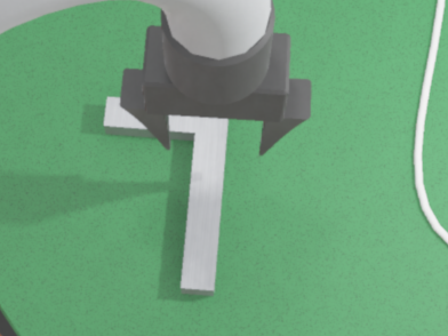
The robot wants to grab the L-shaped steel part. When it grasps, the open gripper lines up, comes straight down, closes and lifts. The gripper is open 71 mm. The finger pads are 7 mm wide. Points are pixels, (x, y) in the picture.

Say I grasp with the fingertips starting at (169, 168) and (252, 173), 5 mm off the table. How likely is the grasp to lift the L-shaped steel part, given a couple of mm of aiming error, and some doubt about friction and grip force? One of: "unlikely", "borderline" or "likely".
likely
